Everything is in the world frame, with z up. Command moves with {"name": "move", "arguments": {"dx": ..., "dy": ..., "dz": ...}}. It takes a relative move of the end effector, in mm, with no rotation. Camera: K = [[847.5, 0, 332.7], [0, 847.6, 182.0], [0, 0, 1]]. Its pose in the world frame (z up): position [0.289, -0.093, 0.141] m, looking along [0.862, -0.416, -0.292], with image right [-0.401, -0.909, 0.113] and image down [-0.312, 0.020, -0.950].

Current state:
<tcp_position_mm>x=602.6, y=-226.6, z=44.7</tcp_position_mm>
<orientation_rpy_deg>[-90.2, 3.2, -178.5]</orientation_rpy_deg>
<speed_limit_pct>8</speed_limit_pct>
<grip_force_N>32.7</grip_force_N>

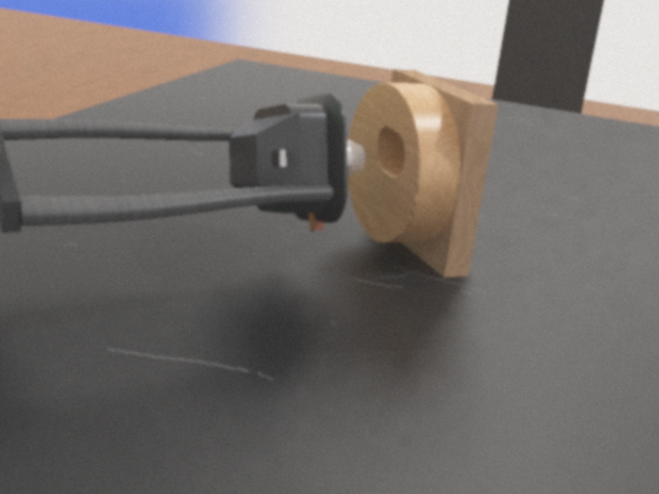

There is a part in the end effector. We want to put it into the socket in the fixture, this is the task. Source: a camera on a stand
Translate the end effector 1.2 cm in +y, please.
{"name": "move", "arguments": {"dx": 0.0, "dy": 12.0, "dz": 0.0}}
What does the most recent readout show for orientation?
[-90.2, 3.2, -178.5]
